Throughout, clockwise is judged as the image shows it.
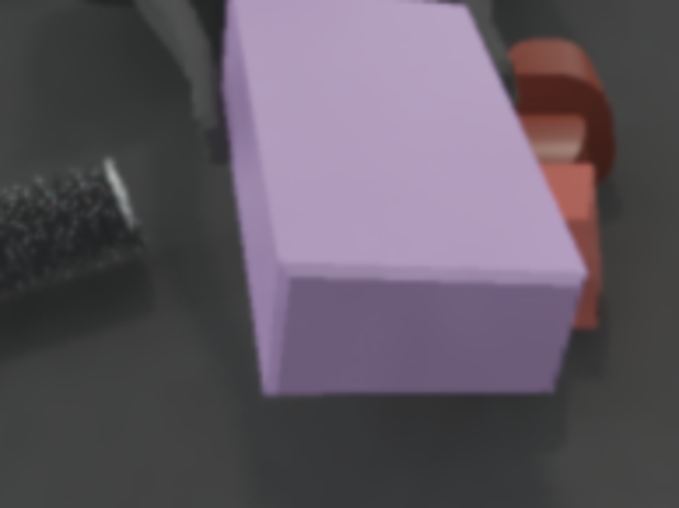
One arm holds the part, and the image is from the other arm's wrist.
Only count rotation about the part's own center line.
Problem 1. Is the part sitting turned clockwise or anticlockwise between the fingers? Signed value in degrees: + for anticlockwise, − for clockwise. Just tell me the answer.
-18
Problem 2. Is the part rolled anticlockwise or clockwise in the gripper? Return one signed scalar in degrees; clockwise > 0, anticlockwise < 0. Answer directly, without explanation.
18
